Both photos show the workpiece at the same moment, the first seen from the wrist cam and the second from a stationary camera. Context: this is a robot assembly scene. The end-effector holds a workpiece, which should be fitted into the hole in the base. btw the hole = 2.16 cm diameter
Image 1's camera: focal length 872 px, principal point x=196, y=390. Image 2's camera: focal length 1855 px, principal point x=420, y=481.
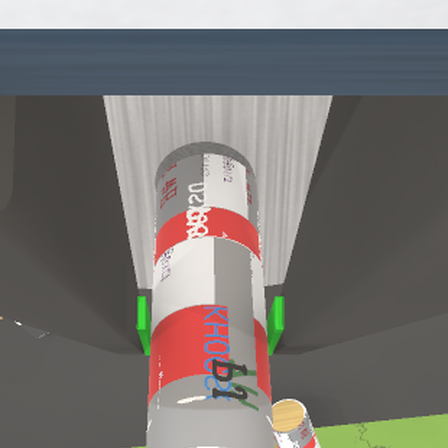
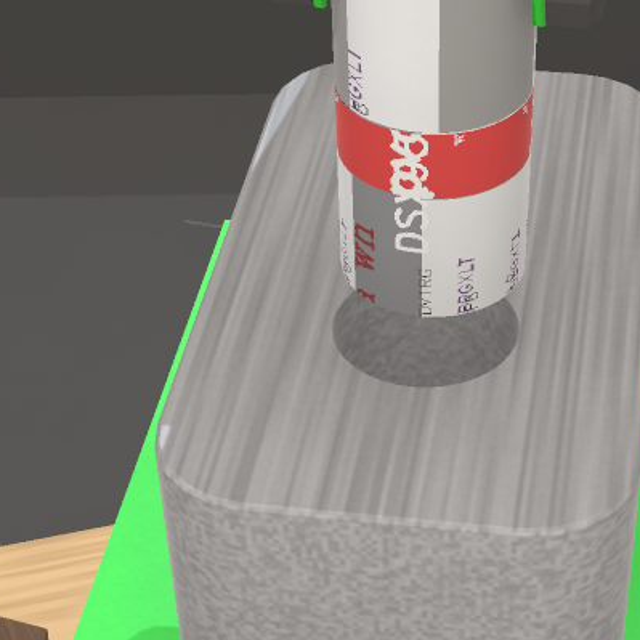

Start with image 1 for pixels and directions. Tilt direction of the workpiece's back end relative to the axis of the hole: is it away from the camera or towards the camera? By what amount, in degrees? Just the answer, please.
1° away
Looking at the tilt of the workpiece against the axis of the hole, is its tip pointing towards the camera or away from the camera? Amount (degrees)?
1° towards
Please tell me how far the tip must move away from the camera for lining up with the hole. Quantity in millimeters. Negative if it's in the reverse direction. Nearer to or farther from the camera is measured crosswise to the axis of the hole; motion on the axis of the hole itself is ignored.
3.0
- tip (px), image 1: x=207, y=194
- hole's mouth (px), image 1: x=204, y=183
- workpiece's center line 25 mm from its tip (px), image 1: x=208, y=281
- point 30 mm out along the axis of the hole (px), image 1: x=205, y=283
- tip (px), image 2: x=433, y=261
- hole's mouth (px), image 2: x=425, y=326
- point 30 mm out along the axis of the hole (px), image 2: x=425, y=100
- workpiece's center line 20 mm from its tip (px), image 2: x=434, y=111
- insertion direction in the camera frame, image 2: [0.00, 0.73, 0.68]
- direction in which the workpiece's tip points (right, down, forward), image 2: [0.00, 0.72, 0.69]
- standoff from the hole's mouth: 7.1 mm
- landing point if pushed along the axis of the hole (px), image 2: x=433, y=311
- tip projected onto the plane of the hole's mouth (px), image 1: x=206, y=172
